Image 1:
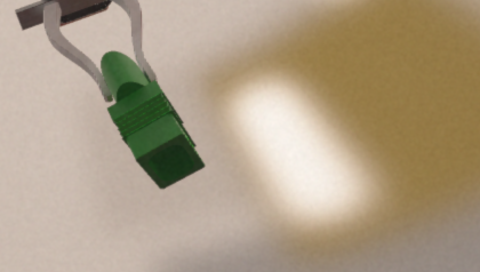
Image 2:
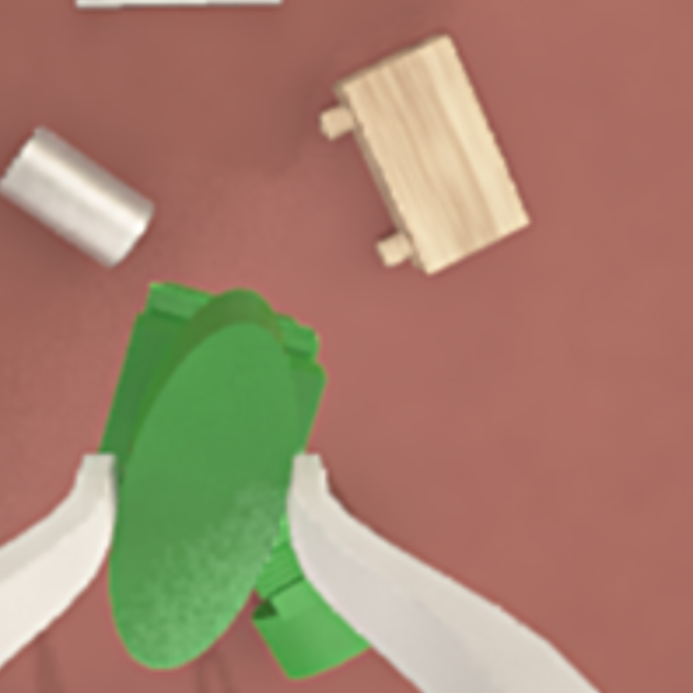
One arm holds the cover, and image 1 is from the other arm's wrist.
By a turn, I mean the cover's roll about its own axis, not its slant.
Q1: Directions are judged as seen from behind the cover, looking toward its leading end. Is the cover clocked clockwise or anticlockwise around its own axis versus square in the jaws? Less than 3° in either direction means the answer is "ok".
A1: Clockwise
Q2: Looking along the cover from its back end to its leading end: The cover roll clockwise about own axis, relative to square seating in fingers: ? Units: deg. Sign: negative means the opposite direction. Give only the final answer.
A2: 16
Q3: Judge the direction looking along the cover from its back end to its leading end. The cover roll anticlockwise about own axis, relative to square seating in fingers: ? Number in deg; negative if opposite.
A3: -16
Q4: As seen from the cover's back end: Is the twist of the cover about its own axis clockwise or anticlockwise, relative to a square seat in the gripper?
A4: Clockwise
